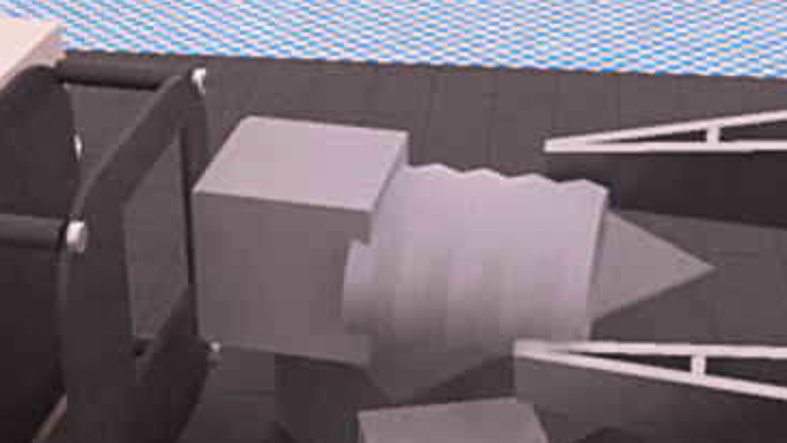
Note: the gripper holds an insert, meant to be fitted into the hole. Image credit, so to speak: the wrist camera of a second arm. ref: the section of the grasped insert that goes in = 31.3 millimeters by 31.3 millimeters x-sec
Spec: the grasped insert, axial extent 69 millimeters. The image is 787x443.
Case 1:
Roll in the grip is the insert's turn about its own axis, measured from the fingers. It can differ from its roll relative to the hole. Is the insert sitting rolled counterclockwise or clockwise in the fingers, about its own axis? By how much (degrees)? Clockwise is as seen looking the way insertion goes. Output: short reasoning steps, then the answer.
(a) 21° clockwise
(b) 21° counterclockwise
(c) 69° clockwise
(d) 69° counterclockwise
Across its tip, its midline runs from [217, 154] to [223, 294]
Square in the fingers, that would run from [208, 172] to [231, 276]
So it's rolled about 21° clockwise
Answer: a

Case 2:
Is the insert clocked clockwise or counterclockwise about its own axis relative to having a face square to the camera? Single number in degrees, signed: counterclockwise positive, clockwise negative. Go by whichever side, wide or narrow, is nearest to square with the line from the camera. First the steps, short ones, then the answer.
Across its tip, its midline runs from [217, 154] to [223, 294]
Square to the camera, that would run from [230, 147] to [211, 305]
So it's rolled about 30° counterclockwise
Answer: 30

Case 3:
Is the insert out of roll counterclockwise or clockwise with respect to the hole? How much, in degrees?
counterclockwise, 1°

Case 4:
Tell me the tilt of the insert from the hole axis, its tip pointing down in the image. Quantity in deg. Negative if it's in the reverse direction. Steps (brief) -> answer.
Tip at [220, 226]
50 mm back along its center line: [487, 258]
If it were straight, that would be at [488, 254]
The difference has a component of 4.5 px down in the image
At about 5.59 px/mm, that's 4.5 / 5.59 = 0.8 mm
Its back end leans asin(0.8 / 50) = 1° that way, so its tip points up in the image
Answer: -1
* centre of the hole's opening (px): [162, 250]
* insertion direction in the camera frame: [-0.97, -0.10, 0.23]
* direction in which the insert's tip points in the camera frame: [-0.96, -0.12, 0.24]
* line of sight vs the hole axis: 72°

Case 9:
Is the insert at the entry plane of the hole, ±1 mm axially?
no
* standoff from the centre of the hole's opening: 11.1 mm
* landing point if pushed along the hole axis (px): [163, 220]
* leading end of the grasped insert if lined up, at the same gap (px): [219, 256]
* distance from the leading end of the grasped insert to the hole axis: 5.7 mm
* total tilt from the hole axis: 1°
